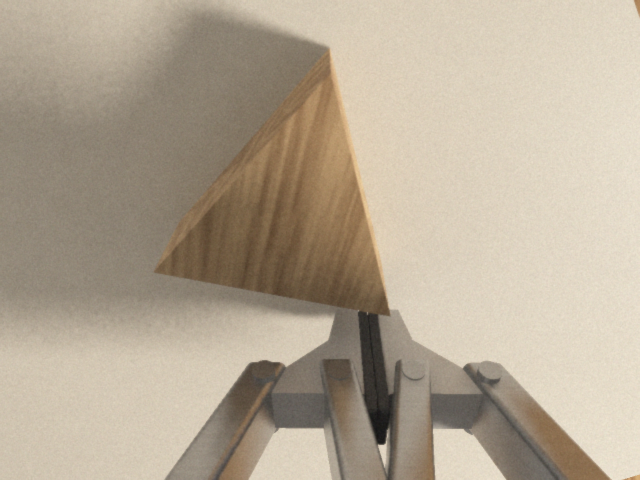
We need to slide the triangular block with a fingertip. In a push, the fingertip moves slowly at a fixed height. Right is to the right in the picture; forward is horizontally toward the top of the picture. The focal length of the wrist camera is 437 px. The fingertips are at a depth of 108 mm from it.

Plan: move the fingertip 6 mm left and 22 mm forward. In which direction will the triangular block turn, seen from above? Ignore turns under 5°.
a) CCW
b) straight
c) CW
a

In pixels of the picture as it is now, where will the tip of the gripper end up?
(344, 256)
